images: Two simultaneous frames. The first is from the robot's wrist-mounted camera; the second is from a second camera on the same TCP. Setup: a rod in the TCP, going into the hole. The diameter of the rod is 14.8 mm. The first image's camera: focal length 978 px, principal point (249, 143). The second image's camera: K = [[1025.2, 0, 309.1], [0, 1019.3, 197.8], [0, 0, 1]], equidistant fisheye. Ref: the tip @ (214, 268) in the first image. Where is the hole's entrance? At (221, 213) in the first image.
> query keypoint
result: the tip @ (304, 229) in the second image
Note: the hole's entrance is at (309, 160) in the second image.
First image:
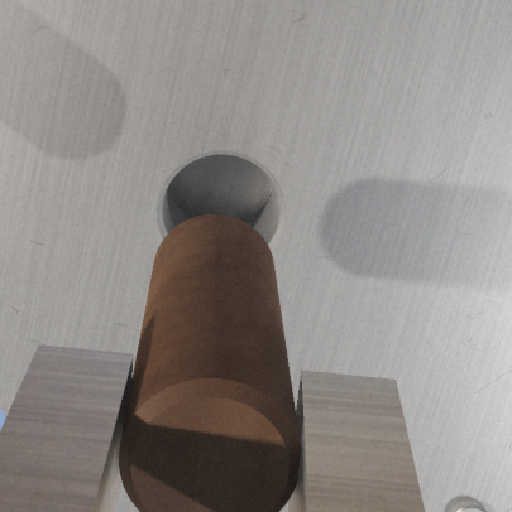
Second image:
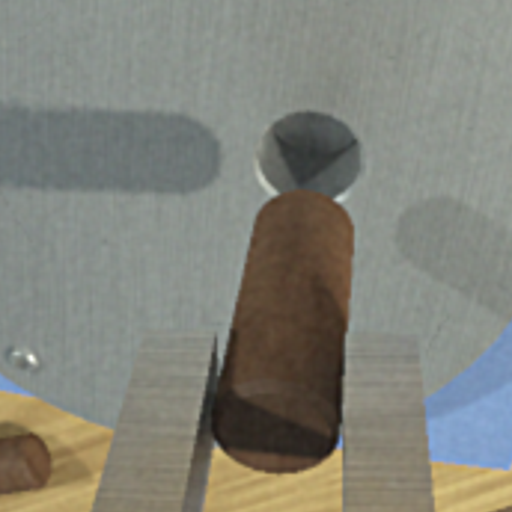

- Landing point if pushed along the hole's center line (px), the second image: (315, 160)
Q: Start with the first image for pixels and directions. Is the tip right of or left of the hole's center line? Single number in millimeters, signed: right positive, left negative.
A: -1.0
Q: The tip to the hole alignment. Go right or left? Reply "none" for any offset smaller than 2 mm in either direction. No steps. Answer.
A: none
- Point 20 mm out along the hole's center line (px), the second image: (298, 223)
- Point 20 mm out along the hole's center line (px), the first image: (222, 264)
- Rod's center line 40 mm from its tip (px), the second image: (277, 414)
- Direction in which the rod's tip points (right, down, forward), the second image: [0.07, -0.50, 0.86]
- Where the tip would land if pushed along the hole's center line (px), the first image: (214, 212)
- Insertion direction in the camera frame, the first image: [-0.03, -0.25, 0.97]
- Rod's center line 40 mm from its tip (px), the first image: (210, 445)
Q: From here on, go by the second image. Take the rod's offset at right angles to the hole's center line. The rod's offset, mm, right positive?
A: 1.0 mm
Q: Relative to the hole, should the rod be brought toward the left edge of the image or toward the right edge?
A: It should be brought toward the left edge.
